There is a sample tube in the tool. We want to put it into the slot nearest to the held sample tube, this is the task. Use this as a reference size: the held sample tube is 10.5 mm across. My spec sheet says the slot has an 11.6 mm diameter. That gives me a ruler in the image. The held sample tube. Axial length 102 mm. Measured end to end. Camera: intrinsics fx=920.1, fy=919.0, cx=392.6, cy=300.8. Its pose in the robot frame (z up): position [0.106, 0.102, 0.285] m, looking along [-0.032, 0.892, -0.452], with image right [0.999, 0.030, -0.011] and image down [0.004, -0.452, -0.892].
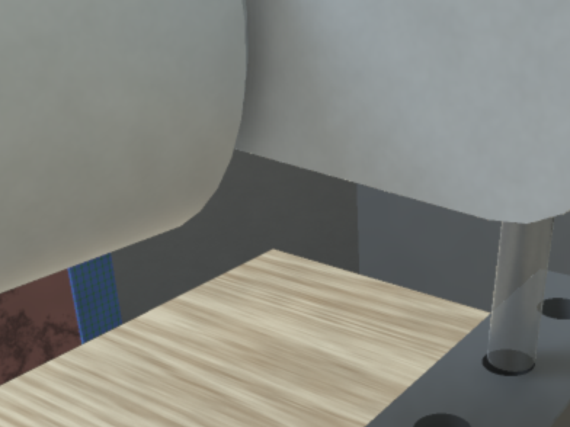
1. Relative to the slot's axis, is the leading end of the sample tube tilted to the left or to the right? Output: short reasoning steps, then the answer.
Leading end at [510, 361]
20 mm back along its center line: [521, 276]
If it were straight, that would be at [514, 279]
The difference has a component of 6.0 px to the right
At about 4.82 px/mm, that's 6.0 / 4.82 = 1.2 mm
Its top leans asin(1.2 / 20) = 3° that way, so its leading end points to the left
Final answer: Left
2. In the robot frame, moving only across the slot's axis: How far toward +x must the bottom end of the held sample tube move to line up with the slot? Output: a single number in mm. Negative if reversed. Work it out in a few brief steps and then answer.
Move to the right ≈ -0.5 mm, along [0.99, -0.11, 0.00]
Move further from the camera ≈ 0.8 mm, along [0.11, 0.99, 0.00]
x: -0.5 × 0.99 + 0.8 × 0.11 = -0.4 mm
Final answer: -0.4
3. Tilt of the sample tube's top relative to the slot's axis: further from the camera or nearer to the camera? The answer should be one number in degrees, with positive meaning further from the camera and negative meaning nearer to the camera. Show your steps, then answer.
If it were straight, the sample tube would be seen about 60° from end-on
It's seen about 65° from end-on
Its top leans 65 - 60 = 5° further from the camera, so its leading end points nearer to the camera
Final answer: 5
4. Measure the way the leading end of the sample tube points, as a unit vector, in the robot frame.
[-0.07, -0.08, -0.99]
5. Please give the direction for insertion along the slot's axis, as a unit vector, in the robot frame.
[0.00, 0.00, -1.00]
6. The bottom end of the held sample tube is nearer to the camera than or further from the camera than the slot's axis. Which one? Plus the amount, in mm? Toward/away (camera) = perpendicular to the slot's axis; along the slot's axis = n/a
Nearer, 0.8 mm
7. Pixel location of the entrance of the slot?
[508, 362]
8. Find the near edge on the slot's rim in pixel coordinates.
[507, 376]
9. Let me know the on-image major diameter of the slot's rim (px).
53 px
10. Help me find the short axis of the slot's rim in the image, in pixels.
27 px
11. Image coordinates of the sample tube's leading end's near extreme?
[510, 371]
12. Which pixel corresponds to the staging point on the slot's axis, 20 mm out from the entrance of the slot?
[512, 280]
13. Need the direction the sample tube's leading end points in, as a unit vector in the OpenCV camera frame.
[-0.06, 0.92, 0.38]
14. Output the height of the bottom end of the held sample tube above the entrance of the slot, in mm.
0.7 mm
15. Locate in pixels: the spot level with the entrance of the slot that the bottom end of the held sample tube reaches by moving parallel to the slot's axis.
[510, 364]
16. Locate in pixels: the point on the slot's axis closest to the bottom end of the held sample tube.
[508, 359]
